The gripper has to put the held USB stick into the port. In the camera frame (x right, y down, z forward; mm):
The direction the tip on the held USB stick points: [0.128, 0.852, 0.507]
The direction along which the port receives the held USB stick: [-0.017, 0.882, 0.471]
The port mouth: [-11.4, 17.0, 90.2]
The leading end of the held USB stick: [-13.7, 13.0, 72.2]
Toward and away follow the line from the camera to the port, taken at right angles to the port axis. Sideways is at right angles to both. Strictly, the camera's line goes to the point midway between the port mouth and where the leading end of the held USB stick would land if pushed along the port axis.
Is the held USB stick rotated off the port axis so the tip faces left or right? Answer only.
Right
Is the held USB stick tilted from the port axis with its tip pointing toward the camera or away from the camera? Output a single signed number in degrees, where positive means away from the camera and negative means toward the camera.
+1.1
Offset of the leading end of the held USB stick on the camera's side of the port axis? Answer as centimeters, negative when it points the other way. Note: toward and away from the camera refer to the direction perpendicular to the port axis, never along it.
+1.33
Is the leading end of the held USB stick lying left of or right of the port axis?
Left
